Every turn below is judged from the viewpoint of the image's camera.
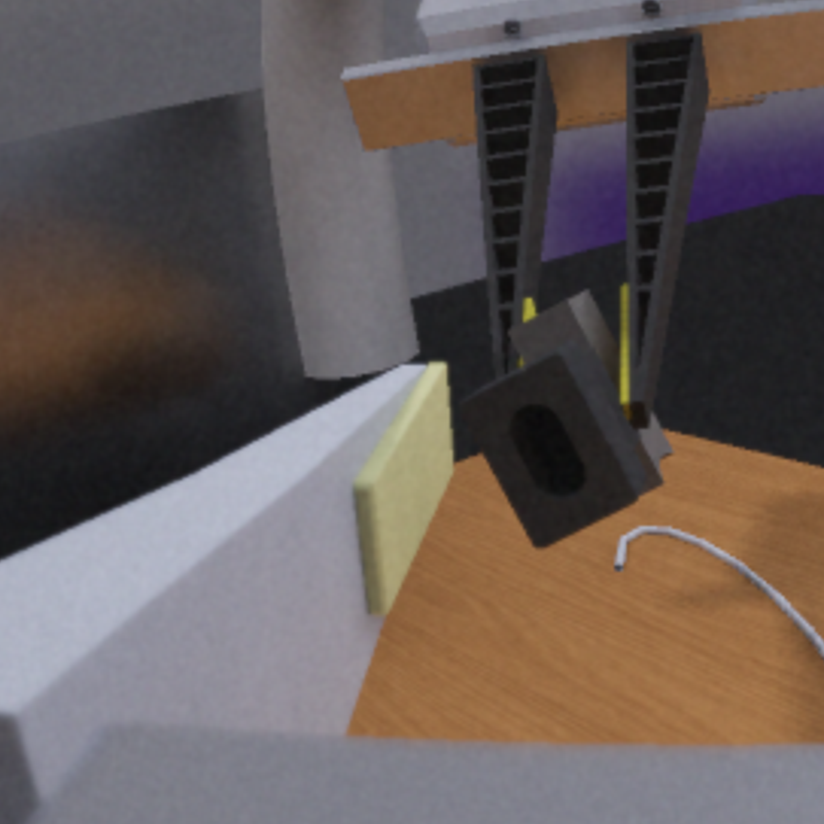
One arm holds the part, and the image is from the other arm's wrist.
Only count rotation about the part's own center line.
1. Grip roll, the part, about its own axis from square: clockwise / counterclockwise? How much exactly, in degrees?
20° counterclockwise
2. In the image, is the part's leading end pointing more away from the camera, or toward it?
toward
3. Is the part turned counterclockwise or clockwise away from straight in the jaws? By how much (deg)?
20° counterclockwise
